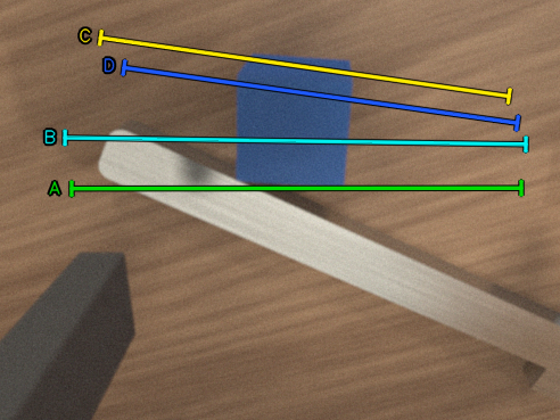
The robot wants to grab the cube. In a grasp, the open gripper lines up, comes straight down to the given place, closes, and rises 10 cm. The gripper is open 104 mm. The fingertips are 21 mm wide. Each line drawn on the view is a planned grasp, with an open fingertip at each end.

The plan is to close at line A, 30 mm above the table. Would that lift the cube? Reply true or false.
false
